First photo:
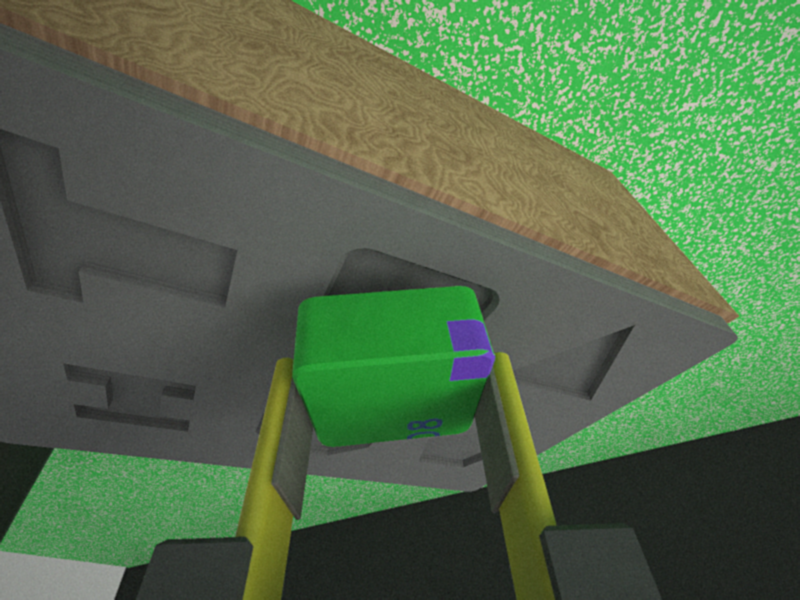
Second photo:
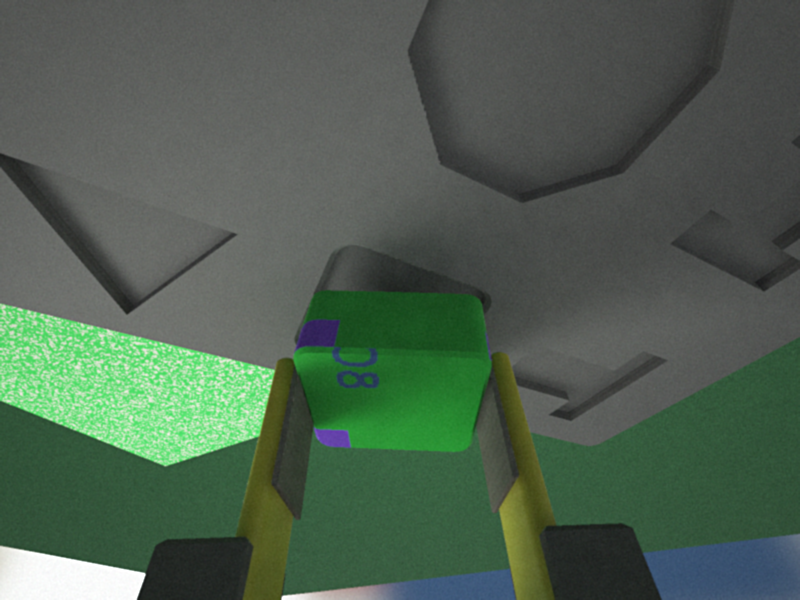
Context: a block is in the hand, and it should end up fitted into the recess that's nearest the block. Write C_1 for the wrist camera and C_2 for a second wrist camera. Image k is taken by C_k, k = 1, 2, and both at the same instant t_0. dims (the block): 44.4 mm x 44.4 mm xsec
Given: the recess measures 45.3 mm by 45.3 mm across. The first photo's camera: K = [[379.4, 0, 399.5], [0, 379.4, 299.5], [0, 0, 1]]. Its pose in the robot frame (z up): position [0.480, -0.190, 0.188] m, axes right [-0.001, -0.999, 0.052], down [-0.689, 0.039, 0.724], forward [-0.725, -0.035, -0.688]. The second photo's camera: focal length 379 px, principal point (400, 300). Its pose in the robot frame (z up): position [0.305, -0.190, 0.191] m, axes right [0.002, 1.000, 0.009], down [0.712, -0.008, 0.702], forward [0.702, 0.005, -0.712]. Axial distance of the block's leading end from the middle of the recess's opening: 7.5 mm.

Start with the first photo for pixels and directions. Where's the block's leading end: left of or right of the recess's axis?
Left
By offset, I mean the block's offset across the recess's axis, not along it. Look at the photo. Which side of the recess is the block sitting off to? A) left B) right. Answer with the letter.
A
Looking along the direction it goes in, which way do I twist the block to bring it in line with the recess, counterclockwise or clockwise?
Twist it 26° clockwise.
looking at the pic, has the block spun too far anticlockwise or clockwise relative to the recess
anticlockwise
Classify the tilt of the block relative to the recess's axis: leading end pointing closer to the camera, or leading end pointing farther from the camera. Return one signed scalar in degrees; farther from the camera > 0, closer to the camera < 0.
-2
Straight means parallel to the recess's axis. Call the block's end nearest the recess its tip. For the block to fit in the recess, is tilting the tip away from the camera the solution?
Yes
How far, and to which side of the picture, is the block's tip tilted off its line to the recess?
3° to the left
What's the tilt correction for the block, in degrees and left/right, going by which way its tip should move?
3° right
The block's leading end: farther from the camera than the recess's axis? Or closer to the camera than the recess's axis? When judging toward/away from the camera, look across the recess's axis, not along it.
Closer
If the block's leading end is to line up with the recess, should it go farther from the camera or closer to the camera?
Farther
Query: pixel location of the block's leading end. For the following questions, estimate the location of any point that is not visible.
(389, 341)
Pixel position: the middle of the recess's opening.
(396, 324)
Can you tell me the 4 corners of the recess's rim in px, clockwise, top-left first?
(352, 247), (501, 296), (426, 376), (303, 349)
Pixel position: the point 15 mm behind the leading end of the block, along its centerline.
(394, 388)
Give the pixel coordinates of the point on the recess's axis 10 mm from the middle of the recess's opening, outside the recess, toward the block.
(398, 351)
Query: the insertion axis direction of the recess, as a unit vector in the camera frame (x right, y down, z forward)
[-0.05, -0.72, 0.69]
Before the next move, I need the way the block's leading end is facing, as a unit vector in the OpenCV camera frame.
[-0.11, -0.75, 0.66]
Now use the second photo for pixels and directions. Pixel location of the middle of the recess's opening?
(388, 324)
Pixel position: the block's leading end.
(396, 347)
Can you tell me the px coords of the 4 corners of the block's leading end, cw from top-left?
(313, 290), (479, 294), (461, 391), (333, 386)
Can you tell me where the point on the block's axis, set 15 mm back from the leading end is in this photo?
(393, 390)
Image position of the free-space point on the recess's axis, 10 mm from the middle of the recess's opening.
(387, 350)
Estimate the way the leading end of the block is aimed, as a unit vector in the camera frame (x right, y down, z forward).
[0.04, -0.67, 0.74]
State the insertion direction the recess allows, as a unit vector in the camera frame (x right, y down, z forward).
[-0.01, -0.70, 0.71]
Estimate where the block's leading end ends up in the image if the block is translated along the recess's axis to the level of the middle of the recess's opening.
(396, 327)
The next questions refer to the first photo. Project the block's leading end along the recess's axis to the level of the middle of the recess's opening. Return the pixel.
(388, 321)
